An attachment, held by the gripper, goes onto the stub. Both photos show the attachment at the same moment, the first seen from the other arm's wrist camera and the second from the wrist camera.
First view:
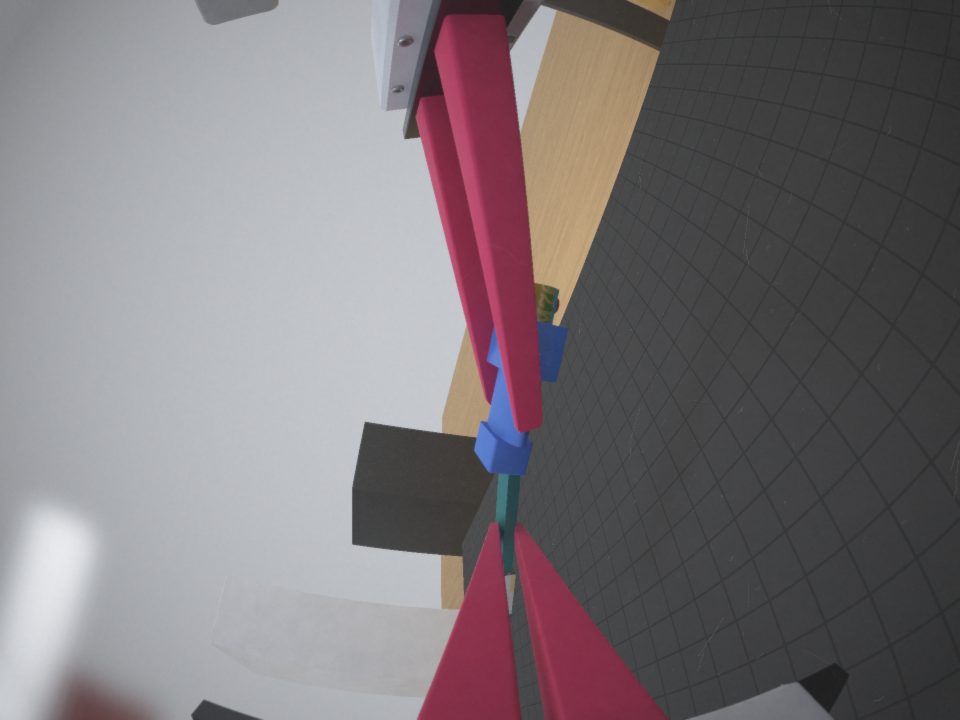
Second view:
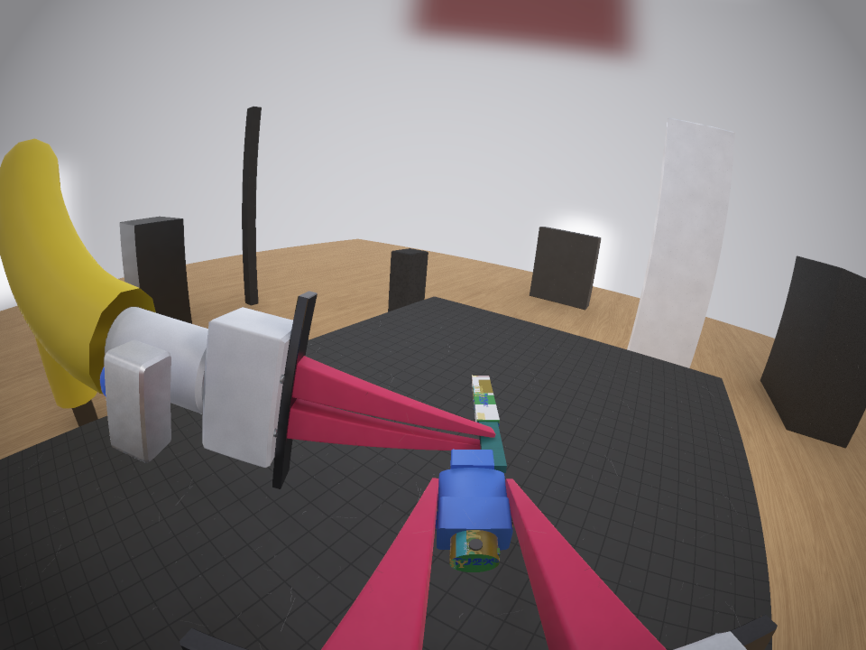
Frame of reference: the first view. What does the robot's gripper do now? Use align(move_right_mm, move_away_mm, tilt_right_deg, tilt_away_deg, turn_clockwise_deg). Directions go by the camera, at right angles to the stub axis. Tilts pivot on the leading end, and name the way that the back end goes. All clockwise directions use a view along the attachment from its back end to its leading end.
align(4.5, 15.8, -9, -4, 0)

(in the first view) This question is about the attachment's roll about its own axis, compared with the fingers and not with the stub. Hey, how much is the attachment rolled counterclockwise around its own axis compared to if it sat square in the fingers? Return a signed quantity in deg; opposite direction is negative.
0
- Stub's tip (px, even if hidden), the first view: x=510, y=457
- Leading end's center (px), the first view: x=498, y=462
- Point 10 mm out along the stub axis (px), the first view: x=511, y=434
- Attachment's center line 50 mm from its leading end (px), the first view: x=528, y=326
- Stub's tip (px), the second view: x=494, y=469
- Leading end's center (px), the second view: x=471, y=459
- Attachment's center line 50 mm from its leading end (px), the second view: x=473, y=535
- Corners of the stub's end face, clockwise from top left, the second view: x=483, y=465, x=506, y=465, x=506, y=473, x=482, y=473
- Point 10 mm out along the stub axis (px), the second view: x=496, y=479
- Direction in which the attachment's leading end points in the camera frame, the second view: [0.06, -0.36, 0.93]
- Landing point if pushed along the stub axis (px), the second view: x=471, y=454
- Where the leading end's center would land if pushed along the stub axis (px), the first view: x=497, y=473
